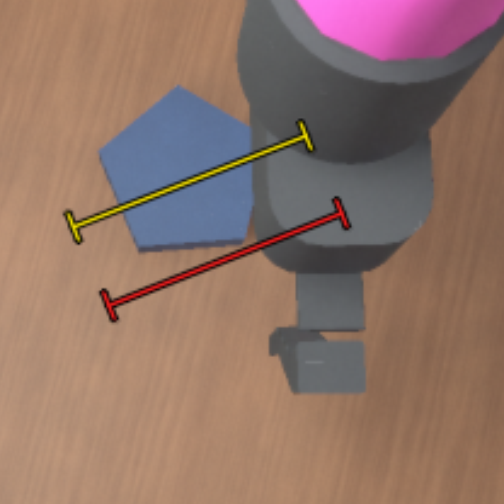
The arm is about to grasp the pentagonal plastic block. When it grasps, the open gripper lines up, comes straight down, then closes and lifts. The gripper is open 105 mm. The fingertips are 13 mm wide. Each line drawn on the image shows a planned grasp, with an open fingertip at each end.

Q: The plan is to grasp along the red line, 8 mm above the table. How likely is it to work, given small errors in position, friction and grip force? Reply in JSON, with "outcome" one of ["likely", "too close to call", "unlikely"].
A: {"outcome": "unlikely"}
